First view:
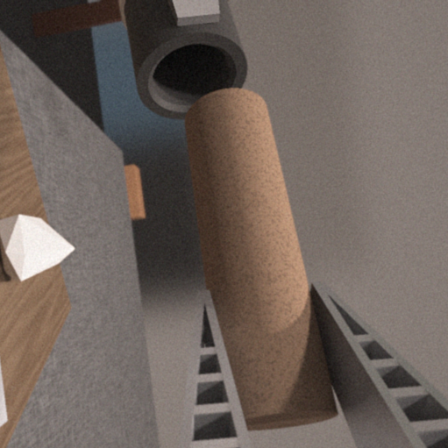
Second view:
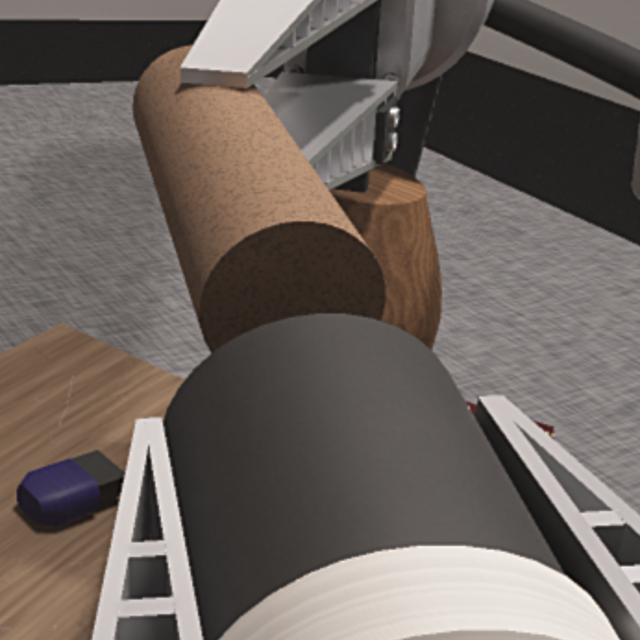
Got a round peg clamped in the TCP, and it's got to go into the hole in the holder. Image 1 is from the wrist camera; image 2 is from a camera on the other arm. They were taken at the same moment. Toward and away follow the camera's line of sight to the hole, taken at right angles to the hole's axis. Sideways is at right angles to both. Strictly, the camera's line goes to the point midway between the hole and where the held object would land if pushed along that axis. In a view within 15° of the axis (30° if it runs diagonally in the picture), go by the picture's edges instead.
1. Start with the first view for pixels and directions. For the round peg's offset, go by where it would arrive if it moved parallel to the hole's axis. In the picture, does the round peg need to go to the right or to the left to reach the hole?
It needs to go to the left.
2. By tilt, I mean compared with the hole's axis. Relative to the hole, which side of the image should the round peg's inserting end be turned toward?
Left
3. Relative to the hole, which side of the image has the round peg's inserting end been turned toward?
Right
